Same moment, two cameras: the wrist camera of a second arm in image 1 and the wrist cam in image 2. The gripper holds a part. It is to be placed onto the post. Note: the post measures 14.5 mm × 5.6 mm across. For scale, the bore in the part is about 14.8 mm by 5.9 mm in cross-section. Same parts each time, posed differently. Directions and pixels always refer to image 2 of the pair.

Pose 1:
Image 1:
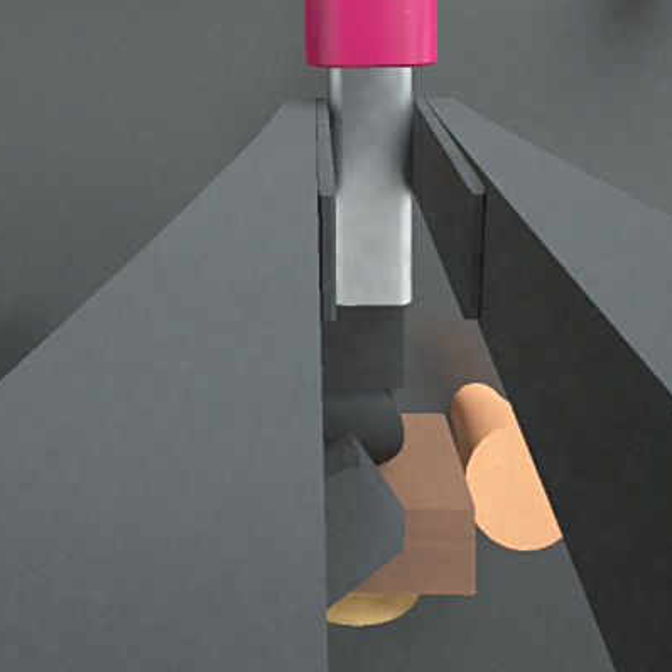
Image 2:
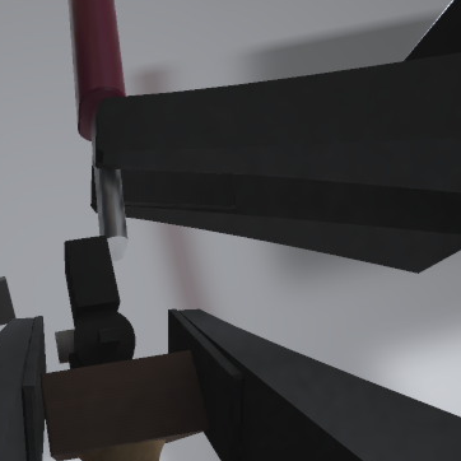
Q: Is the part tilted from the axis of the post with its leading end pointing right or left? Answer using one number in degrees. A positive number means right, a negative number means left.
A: -6.0
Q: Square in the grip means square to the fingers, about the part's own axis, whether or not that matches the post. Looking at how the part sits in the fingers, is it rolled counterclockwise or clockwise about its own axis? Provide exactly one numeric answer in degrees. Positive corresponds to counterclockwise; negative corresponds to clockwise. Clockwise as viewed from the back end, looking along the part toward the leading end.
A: 0.0
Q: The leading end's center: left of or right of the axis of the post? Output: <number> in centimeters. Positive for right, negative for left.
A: -0.74
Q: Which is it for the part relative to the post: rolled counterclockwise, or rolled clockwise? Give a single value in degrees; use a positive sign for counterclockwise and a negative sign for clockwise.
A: 1.2
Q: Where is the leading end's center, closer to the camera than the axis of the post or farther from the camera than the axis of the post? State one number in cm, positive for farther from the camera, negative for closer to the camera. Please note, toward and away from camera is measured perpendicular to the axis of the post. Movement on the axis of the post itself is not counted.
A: -0.36
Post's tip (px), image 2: (114, 249)
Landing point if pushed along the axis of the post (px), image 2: (83, 246)

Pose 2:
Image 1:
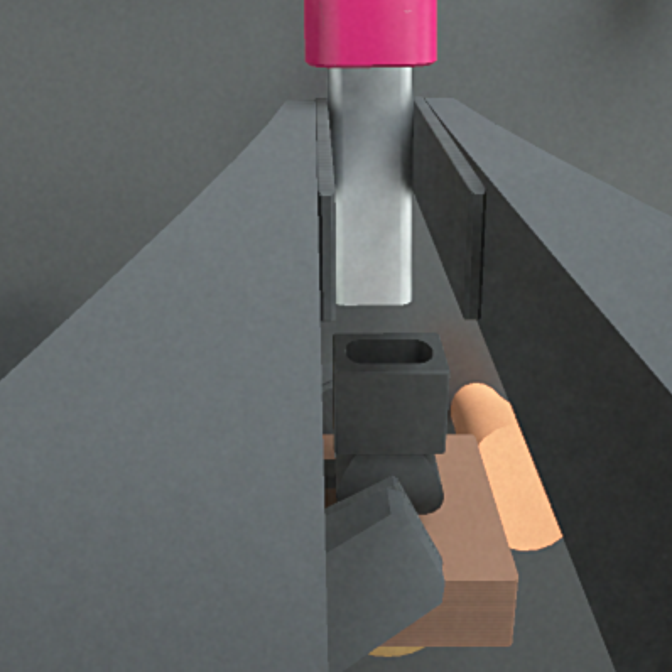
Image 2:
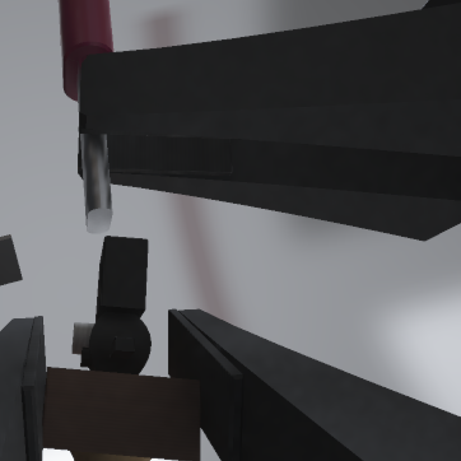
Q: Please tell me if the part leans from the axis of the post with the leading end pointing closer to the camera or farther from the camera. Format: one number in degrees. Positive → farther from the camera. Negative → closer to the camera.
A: 1.3
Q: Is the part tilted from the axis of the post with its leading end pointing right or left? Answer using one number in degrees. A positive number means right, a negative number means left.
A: 7.9
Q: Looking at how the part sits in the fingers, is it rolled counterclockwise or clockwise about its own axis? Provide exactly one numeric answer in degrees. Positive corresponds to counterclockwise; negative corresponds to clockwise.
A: 0.0
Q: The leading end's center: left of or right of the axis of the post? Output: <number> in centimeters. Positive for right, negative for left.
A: 0.48
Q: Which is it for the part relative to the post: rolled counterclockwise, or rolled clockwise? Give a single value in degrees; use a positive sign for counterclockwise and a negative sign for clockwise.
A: 0.0
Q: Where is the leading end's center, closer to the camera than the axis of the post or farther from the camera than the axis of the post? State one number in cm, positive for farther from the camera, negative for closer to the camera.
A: 0.31
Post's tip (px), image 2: (99, 221)
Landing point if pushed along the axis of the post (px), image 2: (119, 225)
